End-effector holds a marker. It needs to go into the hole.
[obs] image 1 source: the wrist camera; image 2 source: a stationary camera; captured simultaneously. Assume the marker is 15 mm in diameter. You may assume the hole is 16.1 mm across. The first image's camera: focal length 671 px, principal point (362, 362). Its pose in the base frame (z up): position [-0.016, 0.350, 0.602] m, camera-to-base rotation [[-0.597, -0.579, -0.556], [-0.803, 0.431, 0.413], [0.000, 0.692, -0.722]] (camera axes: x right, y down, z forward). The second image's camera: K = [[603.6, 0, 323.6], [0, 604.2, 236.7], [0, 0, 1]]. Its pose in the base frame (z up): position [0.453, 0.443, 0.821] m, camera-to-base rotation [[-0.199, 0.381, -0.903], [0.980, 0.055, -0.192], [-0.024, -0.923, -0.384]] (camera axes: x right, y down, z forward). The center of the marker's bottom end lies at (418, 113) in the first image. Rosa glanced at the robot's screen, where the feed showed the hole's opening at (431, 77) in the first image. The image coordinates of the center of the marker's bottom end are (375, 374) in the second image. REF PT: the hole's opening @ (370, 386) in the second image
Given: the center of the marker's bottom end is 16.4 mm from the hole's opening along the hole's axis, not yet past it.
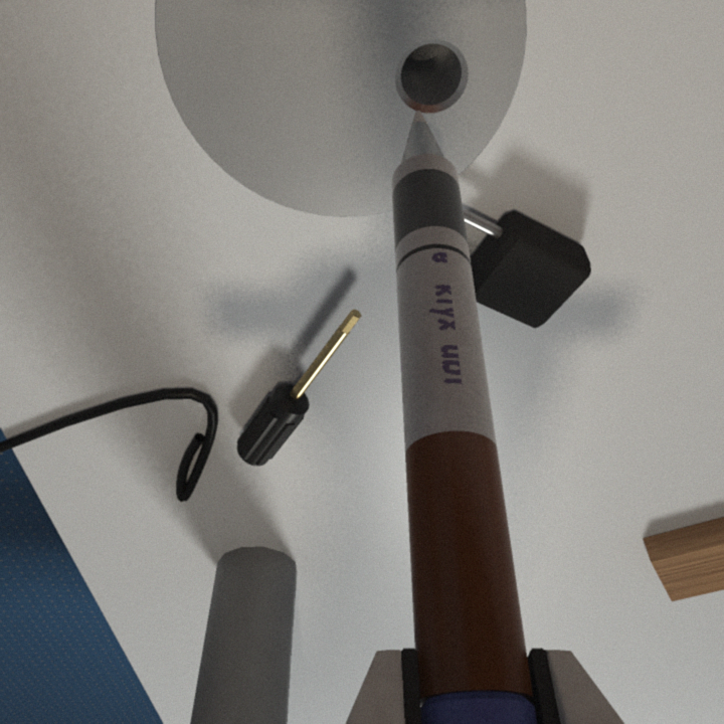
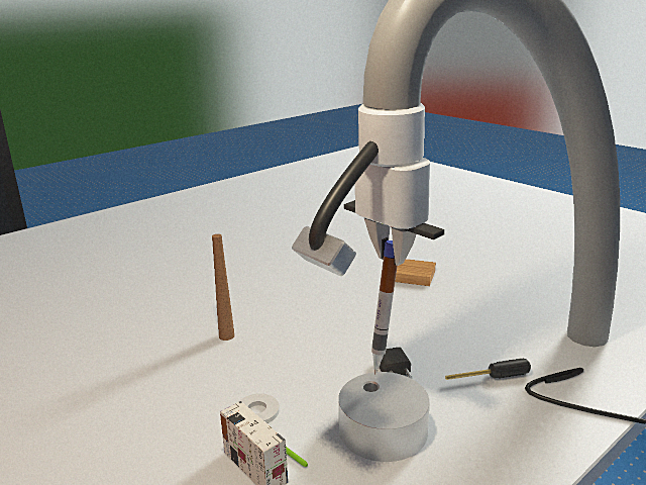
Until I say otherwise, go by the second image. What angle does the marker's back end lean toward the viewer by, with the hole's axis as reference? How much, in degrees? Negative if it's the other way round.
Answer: -7
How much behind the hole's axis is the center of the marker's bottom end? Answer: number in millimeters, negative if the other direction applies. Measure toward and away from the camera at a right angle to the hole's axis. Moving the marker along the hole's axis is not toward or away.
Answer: -1
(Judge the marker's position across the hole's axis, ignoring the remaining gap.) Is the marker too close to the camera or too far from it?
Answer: Too close
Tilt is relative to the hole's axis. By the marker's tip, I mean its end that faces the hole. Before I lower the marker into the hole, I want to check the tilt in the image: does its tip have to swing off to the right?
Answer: Yes
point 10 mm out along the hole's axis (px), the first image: (434, 92)
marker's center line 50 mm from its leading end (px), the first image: (431, 256)
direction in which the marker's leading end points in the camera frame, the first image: [-0.01, -0.80, 0.60]
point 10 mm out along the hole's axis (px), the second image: (370, 378)
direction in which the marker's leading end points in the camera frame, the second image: [-0.10, 0.96, 0.27]
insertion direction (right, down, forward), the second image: [0.02, 0.92, 0.38]
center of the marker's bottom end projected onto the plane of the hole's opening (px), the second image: (375, 387)
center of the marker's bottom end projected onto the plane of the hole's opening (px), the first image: (414, 87)
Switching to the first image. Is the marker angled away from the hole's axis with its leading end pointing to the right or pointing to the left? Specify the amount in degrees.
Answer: right, 2°
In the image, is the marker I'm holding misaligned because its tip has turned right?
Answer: Yes
